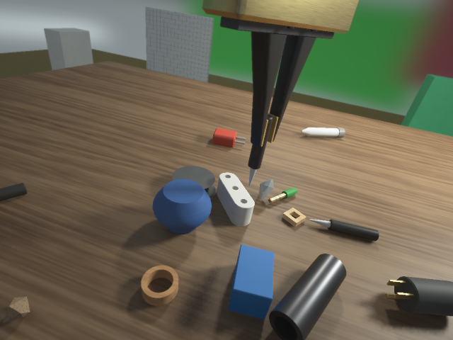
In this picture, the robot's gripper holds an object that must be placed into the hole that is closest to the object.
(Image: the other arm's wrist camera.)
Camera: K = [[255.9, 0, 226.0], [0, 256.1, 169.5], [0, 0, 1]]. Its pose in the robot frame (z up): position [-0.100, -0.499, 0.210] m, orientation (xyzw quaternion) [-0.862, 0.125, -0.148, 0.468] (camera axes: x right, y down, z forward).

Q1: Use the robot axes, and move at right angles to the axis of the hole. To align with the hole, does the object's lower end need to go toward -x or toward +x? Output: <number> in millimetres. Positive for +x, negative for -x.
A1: -1.1
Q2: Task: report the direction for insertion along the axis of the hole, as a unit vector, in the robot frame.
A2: [0.00, 0.00, -1.00]
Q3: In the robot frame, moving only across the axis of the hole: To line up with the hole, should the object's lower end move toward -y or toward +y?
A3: +y
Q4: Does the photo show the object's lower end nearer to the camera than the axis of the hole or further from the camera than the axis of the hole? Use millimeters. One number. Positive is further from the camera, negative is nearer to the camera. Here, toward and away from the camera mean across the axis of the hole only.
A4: -1.4
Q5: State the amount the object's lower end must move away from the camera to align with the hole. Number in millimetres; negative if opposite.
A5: 1.4
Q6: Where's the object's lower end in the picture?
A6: (249, 185)
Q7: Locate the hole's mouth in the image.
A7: (243, 201)
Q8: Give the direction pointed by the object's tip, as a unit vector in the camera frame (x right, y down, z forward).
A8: [-0.15, 0.84, 0.51]
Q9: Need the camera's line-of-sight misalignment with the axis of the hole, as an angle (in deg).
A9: 53°
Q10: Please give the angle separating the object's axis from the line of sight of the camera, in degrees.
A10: 57°
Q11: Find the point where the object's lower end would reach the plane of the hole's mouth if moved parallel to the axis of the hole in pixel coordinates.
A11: (245, 202)
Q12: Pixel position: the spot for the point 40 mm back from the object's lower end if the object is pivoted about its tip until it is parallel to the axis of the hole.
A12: (256, 154)
